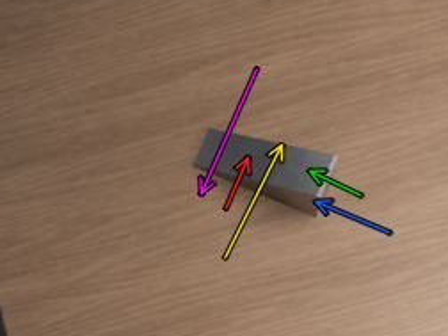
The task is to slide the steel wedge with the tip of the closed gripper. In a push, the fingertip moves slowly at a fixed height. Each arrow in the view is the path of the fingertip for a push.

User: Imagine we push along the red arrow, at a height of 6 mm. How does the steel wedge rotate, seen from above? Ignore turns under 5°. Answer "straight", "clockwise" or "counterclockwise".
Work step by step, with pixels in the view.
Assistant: The push goes from [225, 208] to [248, 158].
In the view, it goes mostly up.
The center of mass is at [280, 173]. Projected to the push's height, it's at [280, 178].
The push's line passes left of the center of mass.
Pushing up, left of the center of mass, turns it clockwise.
Answer: clockwise
